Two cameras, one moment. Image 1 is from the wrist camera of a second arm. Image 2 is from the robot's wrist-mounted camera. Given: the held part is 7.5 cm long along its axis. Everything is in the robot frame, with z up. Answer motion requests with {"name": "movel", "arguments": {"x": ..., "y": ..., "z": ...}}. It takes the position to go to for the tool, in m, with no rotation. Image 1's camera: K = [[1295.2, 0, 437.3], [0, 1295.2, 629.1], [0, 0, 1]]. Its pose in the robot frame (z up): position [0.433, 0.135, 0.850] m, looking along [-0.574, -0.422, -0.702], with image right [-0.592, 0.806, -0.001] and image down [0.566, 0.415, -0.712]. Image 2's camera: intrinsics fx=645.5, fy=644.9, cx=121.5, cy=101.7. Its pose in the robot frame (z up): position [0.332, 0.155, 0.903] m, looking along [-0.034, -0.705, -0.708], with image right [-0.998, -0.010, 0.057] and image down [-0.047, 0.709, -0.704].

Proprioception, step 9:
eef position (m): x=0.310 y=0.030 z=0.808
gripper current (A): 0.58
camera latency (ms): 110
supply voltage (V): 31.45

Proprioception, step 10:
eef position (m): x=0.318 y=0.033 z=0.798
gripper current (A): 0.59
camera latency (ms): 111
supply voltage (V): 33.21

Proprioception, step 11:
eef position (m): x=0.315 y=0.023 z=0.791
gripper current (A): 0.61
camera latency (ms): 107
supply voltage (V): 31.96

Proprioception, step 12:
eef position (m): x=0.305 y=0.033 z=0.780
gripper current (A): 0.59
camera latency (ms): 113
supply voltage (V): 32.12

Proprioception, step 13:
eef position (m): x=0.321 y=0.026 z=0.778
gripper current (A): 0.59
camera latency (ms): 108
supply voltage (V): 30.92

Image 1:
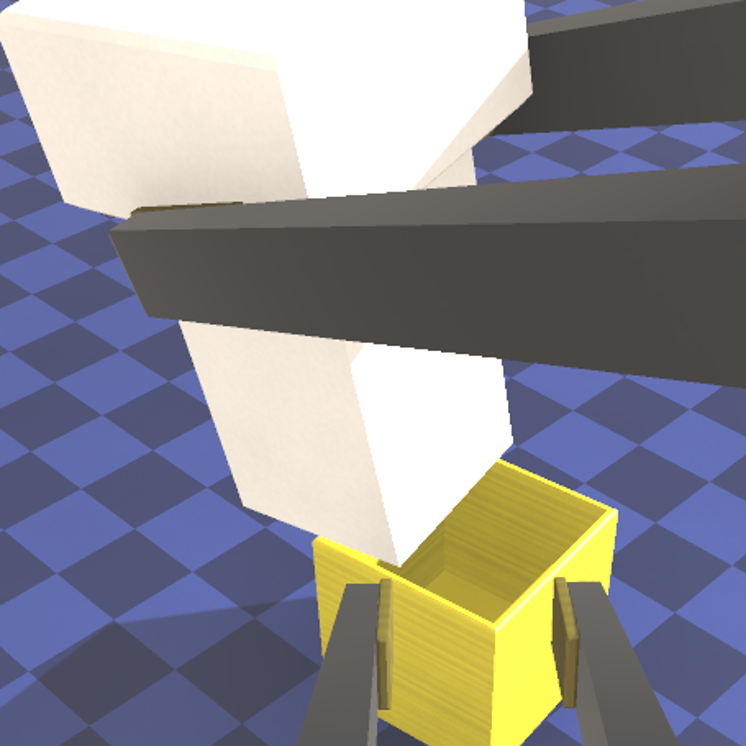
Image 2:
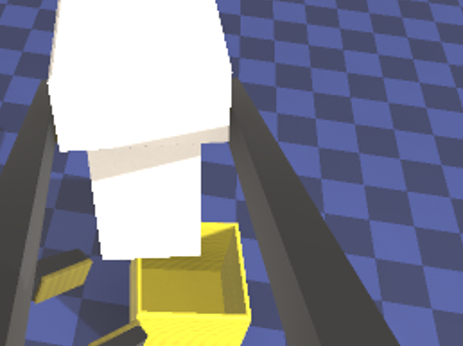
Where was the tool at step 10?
x=0.318 y=0.033 z=0.798
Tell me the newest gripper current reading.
0.59 A
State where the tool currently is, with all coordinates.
x=0.321 y=0.026 z=0.778
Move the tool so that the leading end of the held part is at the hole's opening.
{"name": "movel", "arguments": {"x": 0.306, "y": 0.032, "z": 0.762}}
